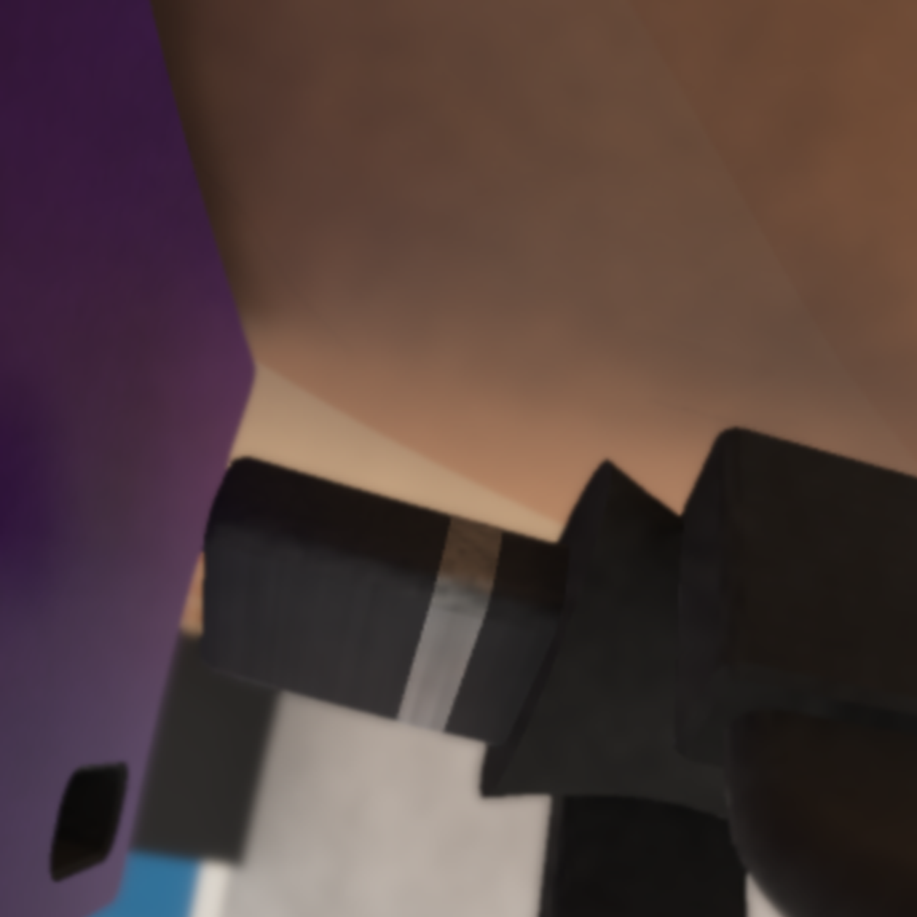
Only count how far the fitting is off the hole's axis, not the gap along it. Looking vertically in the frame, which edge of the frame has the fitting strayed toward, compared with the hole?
The top edge

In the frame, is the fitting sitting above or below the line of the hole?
Above

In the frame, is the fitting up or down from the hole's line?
It's up from the line in the frame.

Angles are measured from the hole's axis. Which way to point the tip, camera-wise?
Away from the camera.

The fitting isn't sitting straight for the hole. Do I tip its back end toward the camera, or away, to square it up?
Toward

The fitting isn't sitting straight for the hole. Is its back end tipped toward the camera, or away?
Away

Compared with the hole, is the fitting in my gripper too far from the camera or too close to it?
It's too close to the camera.

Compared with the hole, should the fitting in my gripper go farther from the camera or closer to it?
It should go farther from the camera.
